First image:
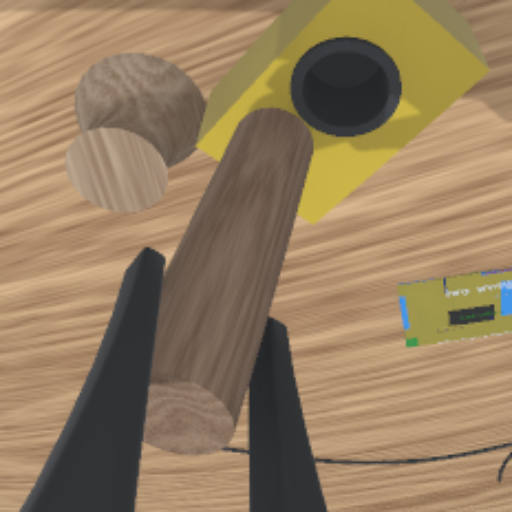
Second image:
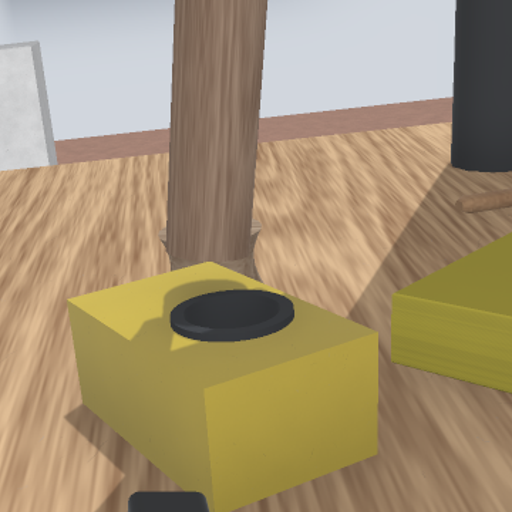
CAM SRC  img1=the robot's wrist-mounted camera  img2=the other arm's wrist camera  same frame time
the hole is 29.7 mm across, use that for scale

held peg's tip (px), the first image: (273,144)
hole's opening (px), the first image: (346,90)
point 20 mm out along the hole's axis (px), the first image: (347,122)
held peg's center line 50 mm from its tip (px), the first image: (240,230)
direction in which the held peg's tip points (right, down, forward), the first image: [0.23, -0.52, 0.82]
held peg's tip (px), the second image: (207,251)
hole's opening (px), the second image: (231,310)
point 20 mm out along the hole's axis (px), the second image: (226,247)
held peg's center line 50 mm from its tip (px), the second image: (216,90)
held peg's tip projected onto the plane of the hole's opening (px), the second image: (210,282)
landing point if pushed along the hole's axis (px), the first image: (275,127)
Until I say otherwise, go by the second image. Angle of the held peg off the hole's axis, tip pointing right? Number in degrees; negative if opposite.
-7.6
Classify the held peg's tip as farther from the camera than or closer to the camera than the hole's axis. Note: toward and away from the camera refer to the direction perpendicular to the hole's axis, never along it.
farther
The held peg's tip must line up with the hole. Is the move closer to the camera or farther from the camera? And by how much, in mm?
closer, 28 mm
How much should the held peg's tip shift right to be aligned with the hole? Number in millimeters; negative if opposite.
6
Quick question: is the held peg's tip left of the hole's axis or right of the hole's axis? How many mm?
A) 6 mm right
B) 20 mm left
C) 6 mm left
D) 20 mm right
C
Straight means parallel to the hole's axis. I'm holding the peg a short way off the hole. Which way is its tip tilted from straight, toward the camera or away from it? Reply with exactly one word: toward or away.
toward
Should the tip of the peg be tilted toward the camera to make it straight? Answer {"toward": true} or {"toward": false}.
{"toward": false}
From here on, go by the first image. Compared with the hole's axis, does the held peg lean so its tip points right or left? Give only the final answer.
right
